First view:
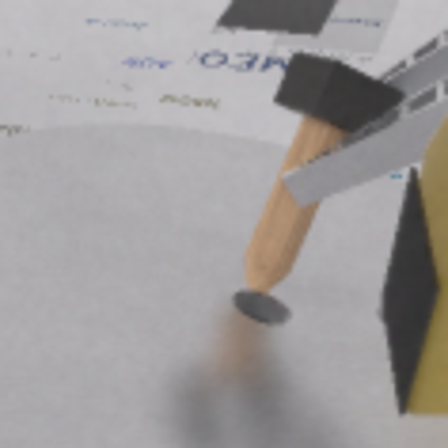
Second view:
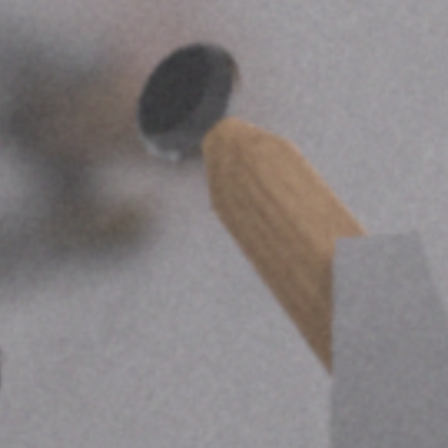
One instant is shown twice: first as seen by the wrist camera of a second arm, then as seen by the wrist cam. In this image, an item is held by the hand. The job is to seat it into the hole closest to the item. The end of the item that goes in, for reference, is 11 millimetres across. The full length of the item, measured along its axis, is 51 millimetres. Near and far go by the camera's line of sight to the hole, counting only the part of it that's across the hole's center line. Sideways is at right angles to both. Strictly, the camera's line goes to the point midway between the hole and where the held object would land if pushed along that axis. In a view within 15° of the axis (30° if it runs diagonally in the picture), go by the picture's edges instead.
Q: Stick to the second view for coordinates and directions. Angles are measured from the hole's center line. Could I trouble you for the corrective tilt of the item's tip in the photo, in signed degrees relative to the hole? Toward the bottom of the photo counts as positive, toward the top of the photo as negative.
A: +14.9°
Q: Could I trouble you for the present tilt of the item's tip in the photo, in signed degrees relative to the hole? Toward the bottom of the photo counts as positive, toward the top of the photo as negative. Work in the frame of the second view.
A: -14.9°
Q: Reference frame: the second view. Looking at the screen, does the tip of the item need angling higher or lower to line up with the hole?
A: Lower
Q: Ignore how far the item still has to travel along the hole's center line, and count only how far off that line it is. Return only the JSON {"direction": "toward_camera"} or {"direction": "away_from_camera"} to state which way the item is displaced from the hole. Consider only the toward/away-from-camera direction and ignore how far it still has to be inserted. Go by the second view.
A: {"direction": "away_from_camera"}
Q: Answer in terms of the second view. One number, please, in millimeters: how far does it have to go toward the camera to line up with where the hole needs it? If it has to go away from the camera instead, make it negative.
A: +6 mm
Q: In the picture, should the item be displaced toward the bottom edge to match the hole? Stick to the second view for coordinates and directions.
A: No
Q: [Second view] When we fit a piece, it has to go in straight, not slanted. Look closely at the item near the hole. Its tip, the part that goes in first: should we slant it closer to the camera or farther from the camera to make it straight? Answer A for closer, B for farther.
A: B
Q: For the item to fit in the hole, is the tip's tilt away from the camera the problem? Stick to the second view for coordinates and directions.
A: No
